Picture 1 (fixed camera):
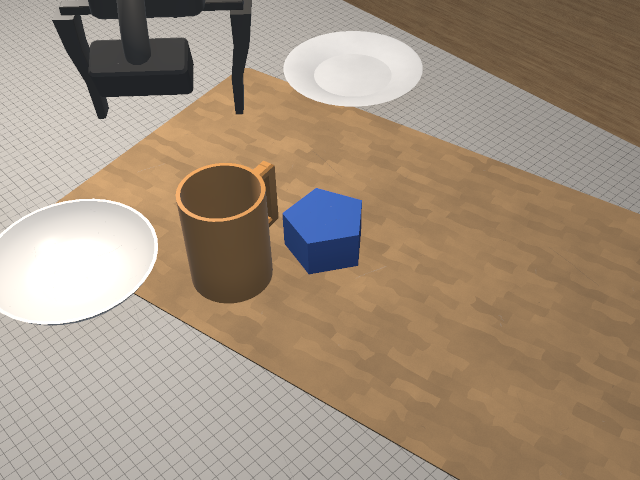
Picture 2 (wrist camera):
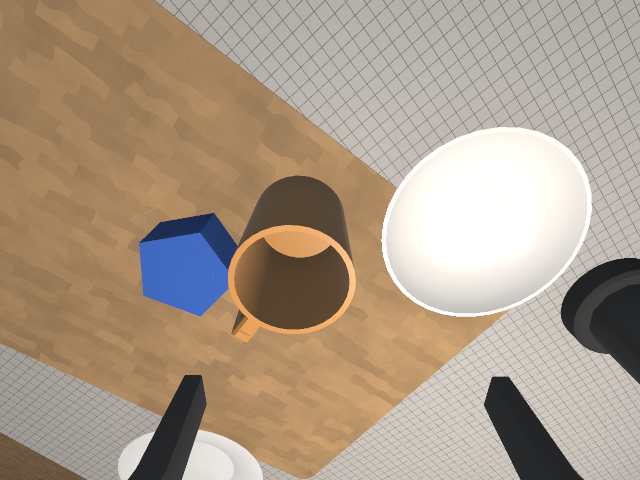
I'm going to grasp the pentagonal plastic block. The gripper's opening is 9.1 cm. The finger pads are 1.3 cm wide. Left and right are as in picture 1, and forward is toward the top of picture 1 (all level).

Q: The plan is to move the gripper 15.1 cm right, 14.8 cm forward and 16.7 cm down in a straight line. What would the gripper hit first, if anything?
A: Nothing
